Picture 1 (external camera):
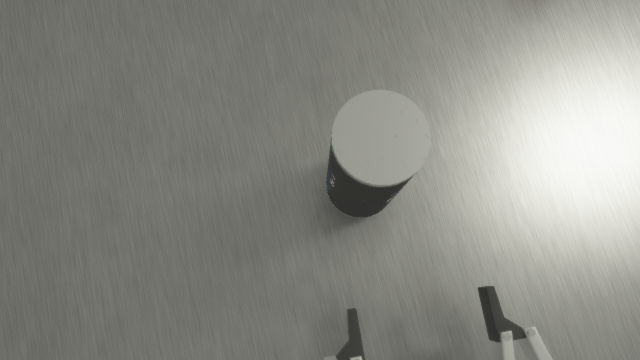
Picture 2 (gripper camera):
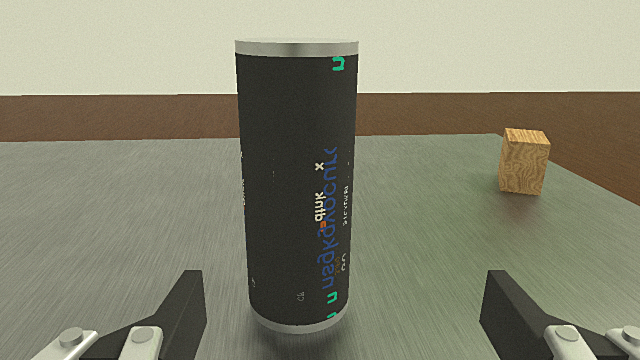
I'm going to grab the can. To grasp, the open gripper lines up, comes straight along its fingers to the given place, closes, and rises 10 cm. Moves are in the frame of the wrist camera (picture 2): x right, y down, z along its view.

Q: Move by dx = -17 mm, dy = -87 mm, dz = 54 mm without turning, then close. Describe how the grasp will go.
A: It's held firmly, and lifts cleanly.

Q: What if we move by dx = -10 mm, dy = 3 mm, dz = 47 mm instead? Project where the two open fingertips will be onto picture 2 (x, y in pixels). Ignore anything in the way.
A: (210, 272) and (413, 272)

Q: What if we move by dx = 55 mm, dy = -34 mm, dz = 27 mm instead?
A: (382, 178) and (609, 179)

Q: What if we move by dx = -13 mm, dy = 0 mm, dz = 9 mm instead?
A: (171, 289) and (432, 288)

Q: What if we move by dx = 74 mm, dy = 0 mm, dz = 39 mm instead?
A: (427, 268) and (637, 268)

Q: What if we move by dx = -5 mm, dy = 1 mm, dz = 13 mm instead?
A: (199, 287) and (451, 287)

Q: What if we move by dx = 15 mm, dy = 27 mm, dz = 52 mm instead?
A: (276, 329) and (472, 328)

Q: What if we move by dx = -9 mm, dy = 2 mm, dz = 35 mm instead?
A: (204, 277) and (422, 277)

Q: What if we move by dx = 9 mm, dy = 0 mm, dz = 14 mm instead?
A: (245, 285) and (495, 285)
